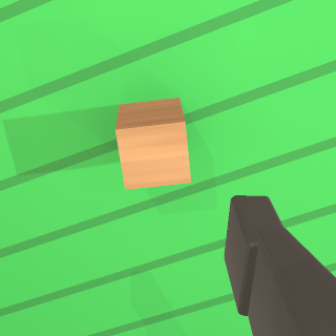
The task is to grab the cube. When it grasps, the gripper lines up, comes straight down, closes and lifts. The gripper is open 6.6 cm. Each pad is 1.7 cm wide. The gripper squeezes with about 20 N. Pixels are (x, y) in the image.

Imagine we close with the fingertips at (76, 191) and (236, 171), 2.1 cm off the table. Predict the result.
It's held firmly, and lifts cleanly.
